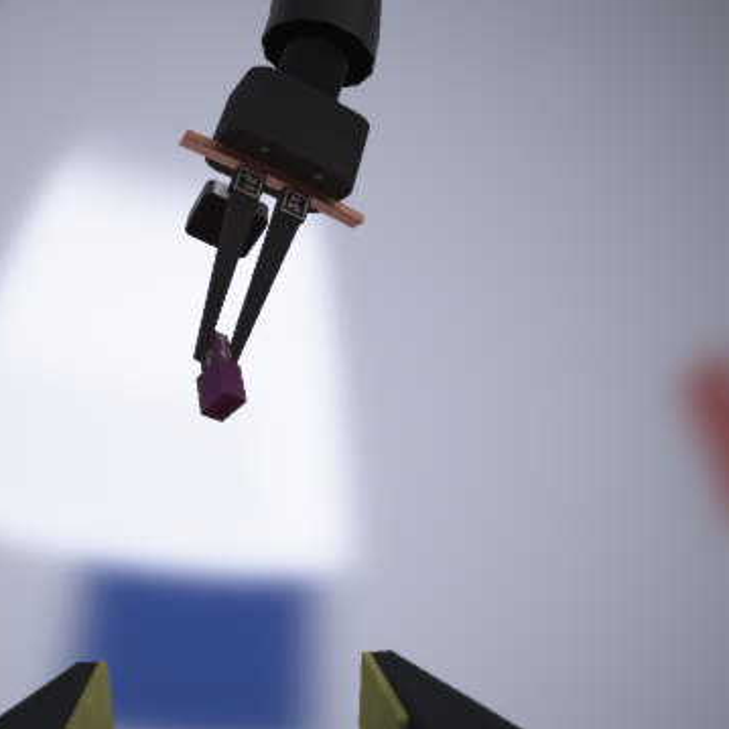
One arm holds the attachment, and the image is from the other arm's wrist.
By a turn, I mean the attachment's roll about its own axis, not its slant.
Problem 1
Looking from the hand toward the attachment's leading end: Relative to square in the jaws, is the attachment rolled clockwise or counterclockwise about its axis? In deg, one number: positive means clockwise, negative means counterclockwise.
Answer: -11.9
